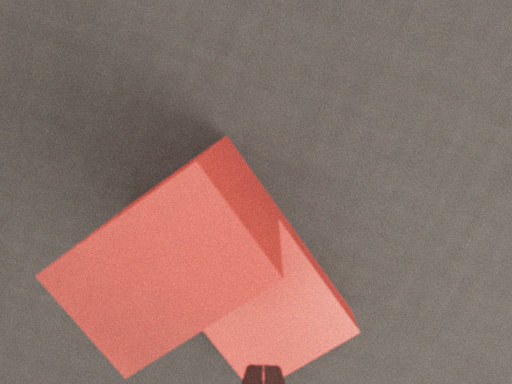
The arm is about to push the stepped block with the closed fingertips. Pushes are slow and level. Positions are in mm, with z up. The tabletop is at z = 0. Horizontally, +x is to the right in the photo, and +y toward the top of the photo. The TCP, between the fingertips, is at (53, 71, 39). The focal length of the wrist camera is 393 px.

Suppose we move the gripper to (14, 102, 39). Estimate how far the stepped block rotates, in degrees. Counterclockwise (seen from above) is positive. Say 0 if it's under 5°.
-31

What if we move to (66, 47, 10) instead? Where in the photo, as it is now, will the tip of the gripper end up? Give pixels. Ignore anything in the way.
(296, 374)

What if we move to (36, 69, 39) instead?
(206, 375)
